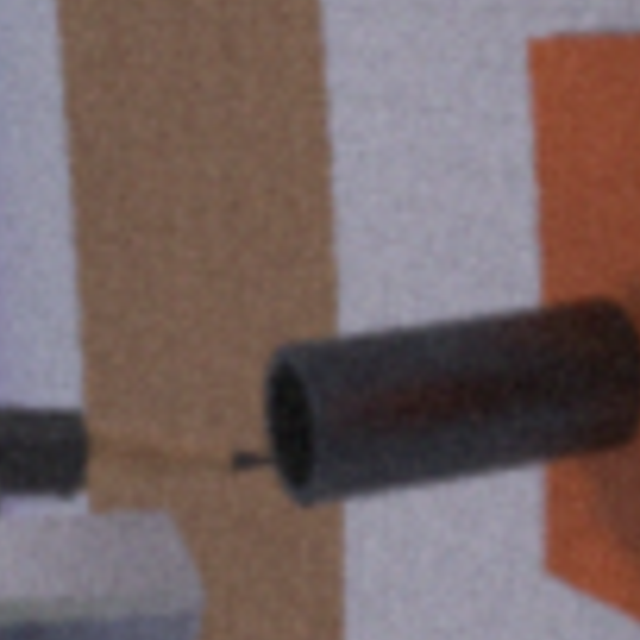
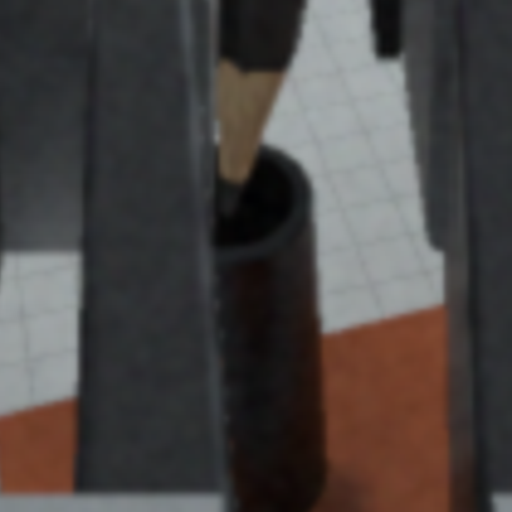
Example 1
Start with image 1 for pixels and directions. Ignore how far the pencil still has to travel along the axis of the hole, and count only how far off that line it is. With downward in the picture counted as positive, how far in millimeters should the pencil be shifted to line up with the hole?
-3.9 mm
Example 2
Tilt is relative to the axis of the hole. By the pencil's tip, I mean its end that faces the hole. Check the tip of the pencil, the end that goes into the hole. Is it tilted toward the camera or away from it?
Away from it
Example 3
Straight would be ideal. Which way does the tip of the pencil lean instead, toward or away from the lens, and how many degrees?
Away from the lens, 5.2°
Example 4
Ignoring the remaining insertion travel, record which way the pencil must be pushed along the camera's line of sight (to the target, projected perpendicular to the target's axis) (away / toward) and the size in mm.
Away, 7.0 mm
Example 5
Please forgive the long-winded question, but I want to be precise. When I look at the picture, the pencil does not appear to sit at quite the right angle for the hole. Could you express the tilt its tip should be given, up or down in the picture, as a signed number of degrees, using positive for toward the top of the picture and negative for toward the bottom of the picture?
+9.2°
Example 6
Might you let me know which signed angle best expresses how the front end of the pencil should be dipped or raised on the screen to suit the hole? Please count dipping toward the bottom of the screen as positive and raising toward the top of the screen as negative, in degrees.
-9.2°
